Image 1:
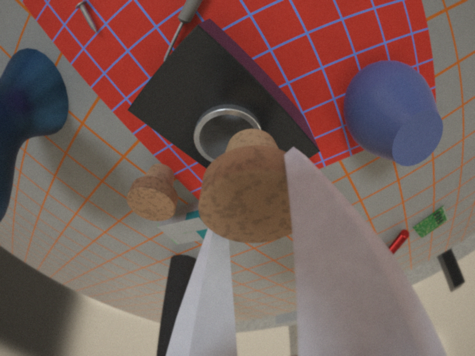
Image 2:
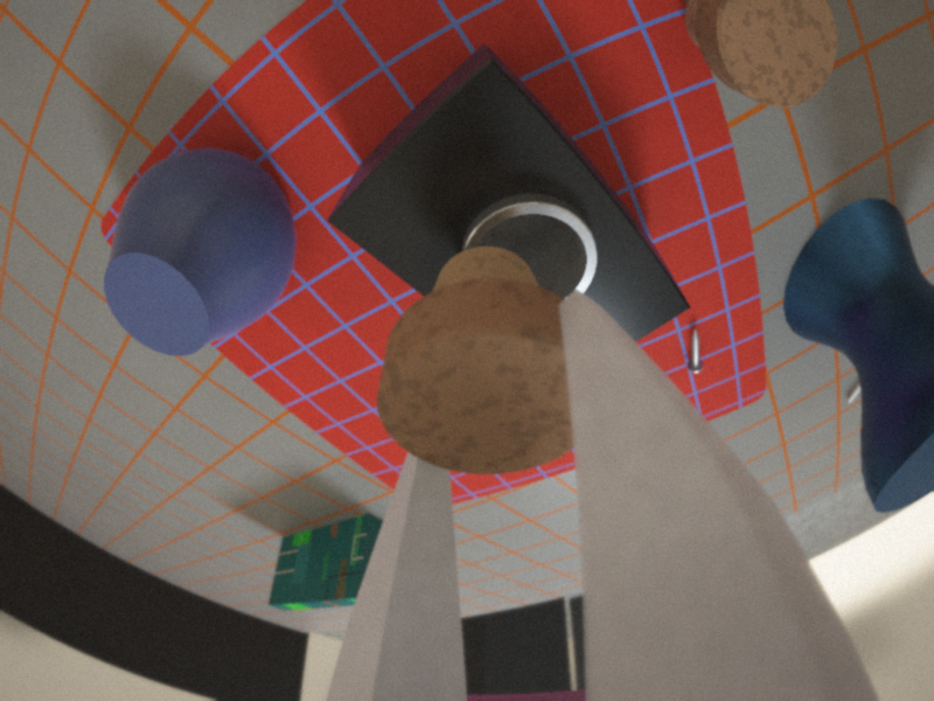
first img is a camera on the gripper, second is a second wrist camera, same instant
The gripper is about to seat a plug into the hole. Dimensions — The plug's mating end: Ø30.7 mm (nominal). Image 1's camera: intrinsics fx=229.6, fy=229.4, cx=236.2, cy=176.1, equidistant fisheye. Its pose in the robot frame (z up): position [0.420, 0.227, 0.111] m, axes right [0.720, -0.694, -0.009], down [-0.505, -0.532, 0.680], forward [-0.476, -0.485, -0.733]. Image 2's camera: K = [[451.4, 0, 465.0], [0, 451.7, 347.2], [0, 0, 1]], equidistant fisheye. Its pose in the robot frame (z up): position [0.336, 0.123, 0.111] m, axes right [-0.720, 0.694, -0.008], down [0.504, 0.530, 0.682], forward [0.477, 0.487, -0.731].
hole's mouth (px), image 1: (227, 140)
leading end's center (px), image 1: (251, 149)
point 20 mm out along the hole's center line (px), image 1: (226, 164)
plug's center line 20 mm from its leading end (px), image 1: (253, 177)
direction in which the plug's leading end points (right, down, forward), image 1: [0.01, -0.68, 0.74]
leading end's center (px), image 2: (486, 288)
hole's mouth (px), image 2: (530, 265)
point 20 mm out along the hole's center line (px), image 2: (539, 311)
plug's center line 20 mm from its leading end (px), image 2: (488, 342)
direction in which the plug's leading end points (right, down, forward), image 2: [0.01, -0.68, 0.73]
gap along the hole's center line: 10 mm
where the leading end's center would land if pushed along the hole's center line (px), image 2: (484, 267)
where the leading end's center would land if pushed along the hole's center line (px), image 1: (251, 139)
